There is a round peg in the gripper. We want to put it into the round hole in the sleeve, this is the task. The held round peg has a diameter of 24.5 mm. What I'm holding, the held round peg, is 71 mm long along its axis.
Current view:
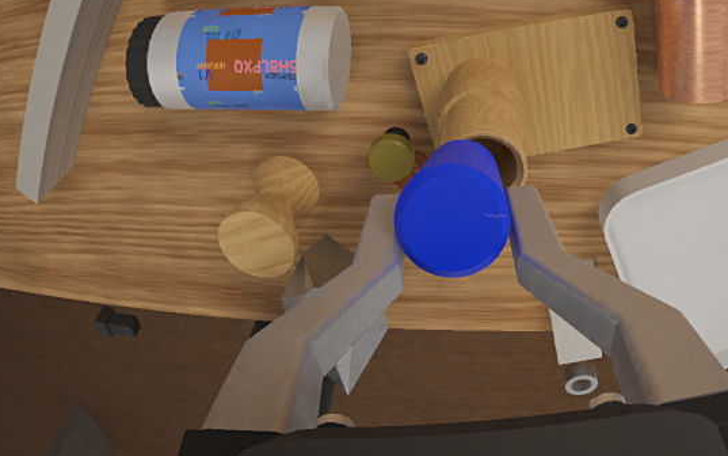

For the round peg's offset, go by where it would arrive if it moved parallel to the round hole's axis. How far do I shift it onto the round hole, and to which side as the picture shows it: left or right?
7.0 mm to the right
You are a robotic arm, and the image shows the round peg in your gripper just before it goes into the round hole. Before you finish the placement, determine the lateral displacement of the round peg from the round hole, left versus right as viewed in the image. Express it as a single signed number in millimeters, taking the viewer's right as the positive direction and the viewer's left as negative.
-7.0 mm
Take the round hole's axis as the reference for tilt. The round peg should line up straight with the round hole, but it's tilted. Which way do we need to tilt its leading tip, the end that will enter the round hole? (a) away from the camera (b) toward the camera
b
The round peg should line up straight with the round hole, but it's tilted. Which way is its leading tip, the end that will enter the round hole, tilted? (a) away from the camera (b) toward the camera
a
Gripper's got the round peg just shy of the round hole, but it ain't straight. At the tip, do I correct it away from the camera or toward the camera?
Toward
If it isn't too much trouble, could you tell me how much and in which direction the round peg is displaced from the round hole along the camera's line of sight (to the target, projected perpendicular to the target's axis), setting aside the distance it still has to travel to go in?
2.1 mm toward the camera
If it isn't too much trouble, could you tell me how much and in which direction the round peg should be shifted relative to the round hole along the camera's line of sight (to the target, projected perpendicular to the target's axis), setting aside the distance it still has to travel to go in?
2.1 mm away from the camera
